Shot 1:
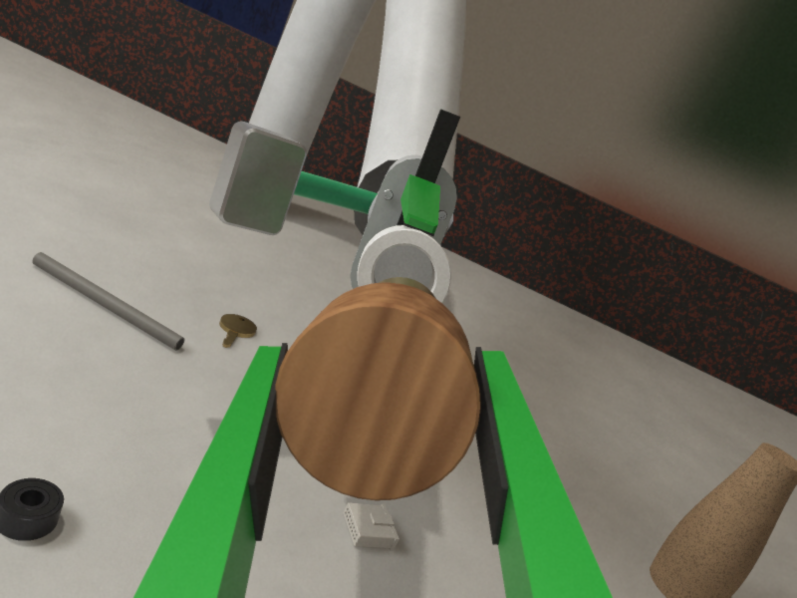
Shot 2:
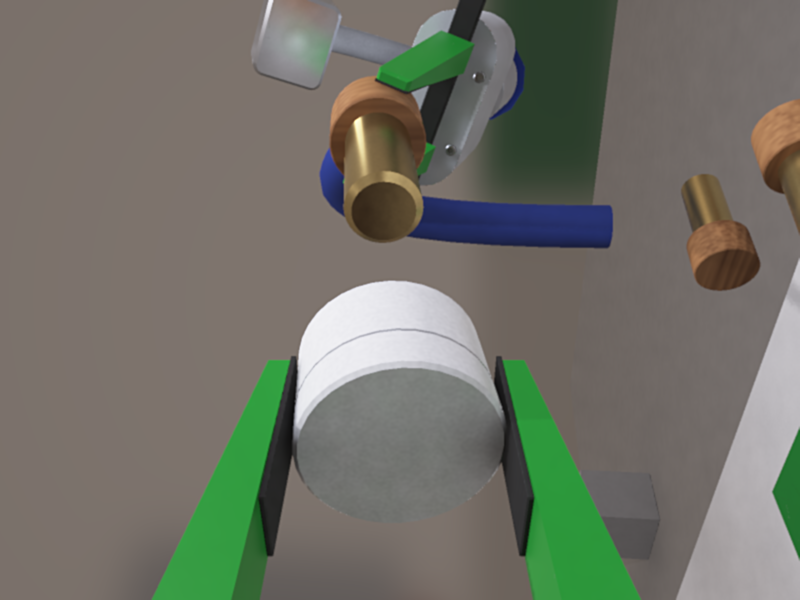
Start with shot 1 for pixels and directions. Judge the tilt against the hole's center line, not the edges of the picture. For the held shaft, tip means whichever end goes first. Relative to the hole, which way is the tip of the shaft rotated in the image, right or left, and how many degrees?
Right, 4 degrees
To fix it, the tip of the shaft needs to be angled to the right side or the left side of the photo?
It needs to be angled to the left side.
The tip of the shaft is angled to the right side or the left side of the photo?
It is angled to the right side.
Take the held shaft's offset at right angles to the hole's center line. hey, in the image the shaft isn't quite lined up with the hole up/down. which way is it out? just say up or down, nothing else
down
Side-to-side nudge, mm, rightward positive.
2.9 mm
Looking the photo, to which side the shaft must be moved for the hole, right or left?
Right
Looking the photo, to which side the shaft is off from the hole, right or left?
Left
